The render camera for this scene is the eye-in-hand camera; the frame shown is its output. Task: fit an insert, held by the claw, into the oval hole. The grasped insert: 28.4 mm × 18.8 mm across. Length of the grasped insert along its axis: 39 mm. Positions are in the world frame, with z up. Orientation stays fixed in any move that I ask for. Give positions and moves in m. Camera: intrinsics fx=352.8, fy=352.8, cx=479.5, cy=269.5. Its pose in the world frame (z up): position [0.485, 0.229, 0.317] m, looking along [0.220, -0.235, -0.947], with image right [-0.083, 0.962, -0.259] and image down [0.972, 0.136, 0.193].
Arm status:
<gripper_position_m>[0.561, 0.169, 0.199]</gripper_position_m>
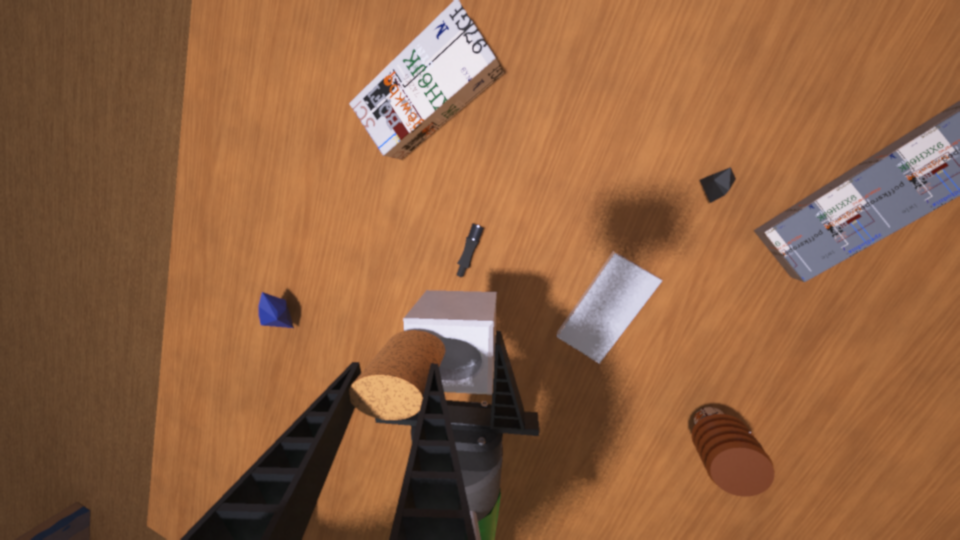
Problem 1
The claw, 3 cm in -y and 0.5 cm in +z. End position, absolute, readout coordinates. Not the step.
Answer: [0.561, 0.139, 0.204]
